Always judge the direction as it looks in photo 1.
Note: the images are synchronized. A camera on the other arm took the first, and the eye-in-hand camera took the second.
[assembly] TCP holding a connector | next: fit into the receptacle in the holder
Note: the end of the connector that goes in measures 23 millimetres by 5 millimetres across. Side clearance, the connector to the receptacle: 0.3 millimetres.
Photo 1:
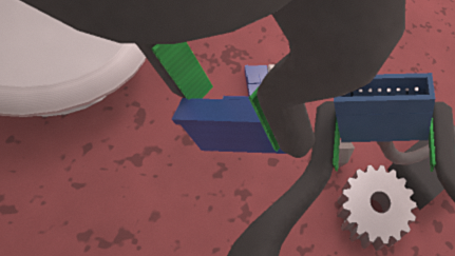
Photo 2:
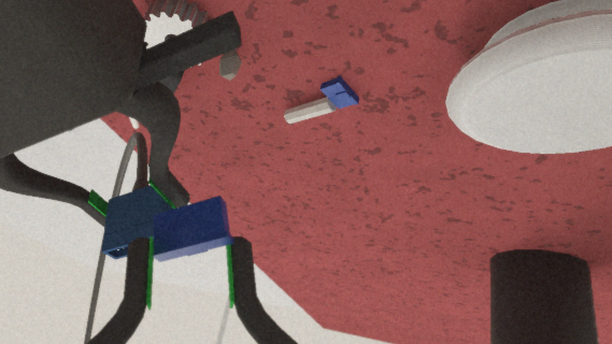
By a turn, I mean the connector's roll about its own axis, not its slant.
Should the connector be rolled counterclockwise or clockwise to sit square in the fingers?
Clockwise
